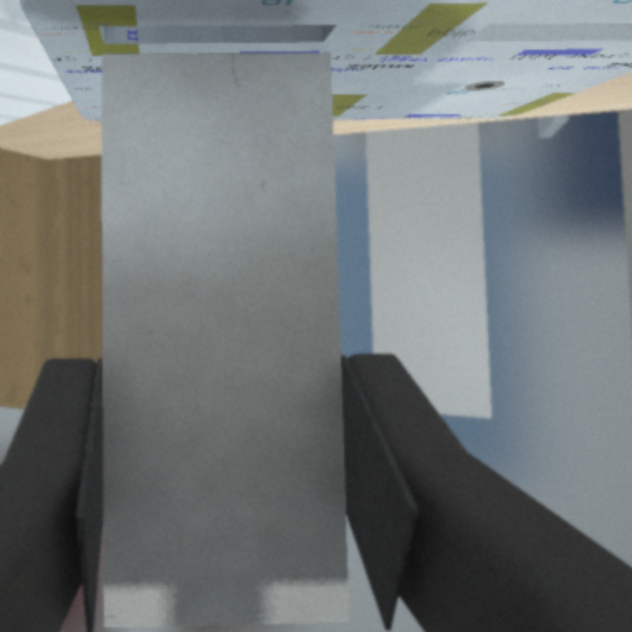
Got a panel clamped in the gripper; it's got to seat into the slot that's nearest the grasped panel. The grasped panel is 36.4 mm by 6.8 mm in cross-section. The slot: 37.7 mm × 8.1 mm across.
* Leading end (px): (214, 59)
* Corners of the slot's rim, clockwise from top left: (99, 26), (337, 24), (323, 42), (103, 43)
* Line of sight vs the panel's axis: 72°
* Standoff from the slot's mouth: 4.3 mm
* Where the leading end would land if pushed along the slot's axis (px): (214, 33)
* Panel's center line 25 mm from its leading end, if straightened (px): (217, 212)
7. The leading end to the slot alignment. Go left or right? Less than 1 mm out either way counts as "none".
none
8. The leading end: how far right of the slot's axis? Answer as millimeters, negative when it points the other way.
-0.3
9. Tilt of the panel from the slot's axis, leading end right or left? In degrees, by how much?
0°
